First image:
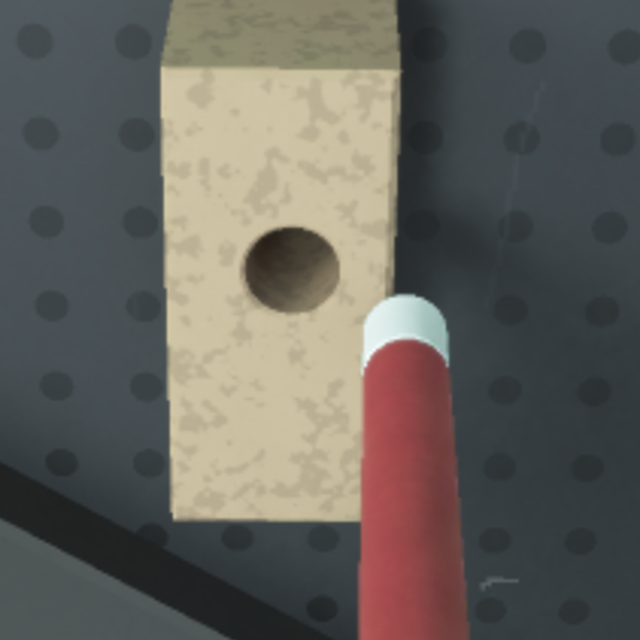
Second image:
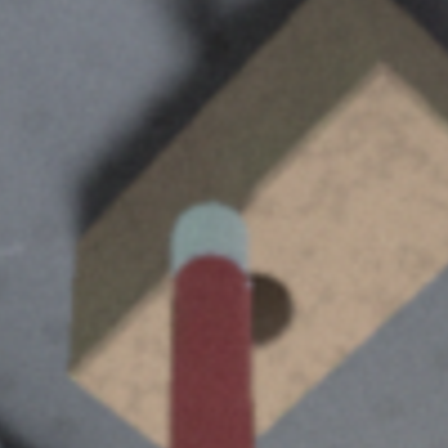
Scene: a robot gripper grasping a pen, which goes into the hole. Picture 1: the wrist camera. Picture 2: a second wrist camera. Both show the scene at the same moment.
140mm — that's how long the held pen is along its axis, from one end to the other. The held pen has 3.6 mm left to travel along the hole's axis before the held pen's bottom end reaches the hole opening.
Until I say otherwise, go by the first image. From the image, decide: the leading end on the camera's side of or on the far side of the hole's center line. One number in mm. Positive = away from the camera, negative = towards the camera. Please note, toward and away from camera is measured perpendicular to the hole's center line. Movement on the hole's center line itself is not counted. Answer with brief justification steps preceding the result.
The first image: leading end at [404, 330], hole at [292, 273]
The second image: leading end at [210, 234], hole at [252, 311]
Let g be the gap along the axis, d the offset away from the first image's camera, and s the offset to the right in the first image
s ≈ 13.6 mm
In the first image it looks 6.5 mm out along the axis: 0.44 g + 0.9 d - 0.05 s = 6.5
In the second image it looks -10.9 mm out along the axis: 0.47 g - 0.59 d - 0.66 s = -10.9
Solving: g = 3.7 mm, d = 6.2 mm
Answer: +6.2
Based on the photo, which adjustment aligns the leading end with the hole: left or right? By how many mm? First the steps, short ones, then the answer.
Leading end at [404, 330], hole at [292, 273]
Gap along the axis ≈ 3.6 mm
Pushed straight in, it lands at [404, 316]
Its miss has a component of 110.8 px right
Scale that way ≈ 8.16 px/mm
Offset = 110.8 / 8.16 = 13.6 mm
Answer: left, 13.6 mm
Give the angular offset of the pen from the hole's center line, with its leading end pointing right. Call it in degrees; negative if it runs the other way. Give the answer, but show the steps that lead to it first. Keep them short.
Leading end at [404, 330]
50 mm back along its center line: [410, 527]
If it were straight, that would be at [420, 559]
The difference has a component of 9.6 px left
At about 9.89 px/mm, that's 9.6 / 9.89 = 1.0 mm
Its back end leans asin(1.0 / 50) = 1° that way, so its leading end points right
Answer: +1
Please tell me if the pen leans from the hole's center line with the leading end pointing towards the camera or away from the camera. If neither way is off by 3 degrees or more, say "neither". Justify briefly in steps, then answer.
If it were straight, the pen would be seen about 28° from end-on
It's seen about 23° from end-on
Its back end leans 28 - 23 = 5° towards the camera, so its leading end points away from the camera
Answer: away
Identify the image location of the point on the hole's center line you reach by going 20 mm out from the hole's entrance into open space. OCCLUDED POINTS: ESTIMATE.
[289, 350]
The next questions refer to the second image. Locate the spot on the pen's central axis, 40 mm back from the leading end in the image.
[211, 404]
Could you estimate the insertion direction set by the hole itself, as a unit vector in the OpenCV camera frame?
[0.02, -0.59, 0.80]
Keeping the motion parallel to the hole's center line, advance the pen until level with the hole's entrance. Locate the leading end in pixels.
[209, 222]
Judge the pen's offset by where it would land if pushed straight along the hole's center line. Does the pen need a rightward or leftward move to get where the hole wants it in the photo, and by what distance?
Rightward, 4.6 mm
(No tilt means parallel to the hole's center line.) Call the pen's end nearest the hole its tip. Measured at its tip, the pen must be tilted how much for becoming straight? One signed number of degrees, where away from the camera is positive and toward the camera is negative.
+4°
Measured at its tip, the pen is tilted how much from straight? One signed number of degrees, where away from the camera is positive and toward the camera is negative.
-4°
